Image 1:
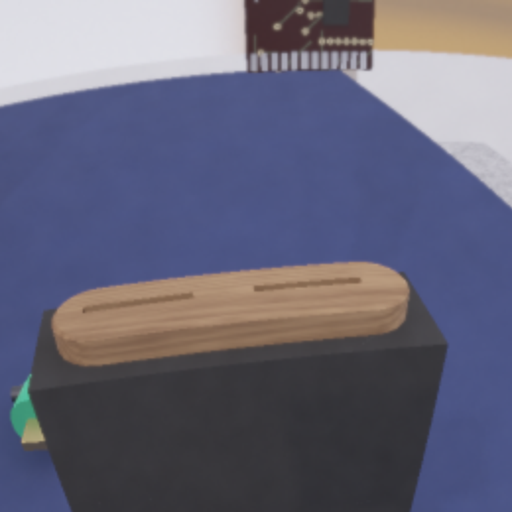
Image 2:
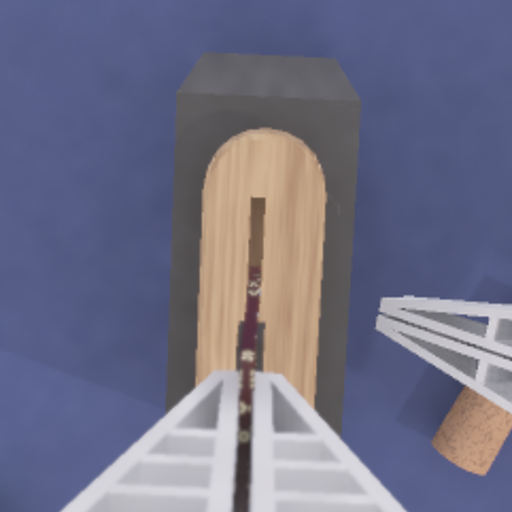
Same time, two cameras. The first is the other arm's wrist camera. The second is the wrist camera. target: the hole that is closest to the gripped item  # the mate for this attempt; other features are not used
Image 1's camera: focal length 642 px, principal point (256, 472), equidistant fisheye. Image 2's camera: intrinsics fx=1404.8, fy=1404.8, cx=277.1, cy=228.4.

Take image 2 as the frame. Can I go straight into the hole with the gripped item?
Yes. It's lined up and straight, so slide it straight in.
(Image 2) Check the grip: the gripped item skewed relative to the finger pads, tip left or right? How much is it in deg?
1° right
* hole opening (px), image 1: (308, 284)
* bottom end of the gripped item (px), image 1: (310, 70)
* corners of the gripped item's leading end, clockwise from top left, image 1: (246, 71), (370, 69), (372, 70), (247, 73)
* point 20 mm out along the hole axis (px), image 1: (309, 209)
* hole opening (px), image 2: (255, 269)
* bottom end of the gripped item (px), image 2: (251, 351)
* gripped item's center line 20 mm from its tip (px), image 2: (248, 394)
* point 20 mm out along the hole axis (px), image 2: (253, 296)
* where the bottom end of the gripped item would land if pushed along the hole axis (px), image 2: (255, 271)
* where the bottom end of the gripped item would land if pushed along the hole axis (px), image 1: (307, 284)
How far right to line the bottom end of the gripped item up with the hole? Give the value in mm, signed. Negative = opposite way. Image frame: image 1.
0.3
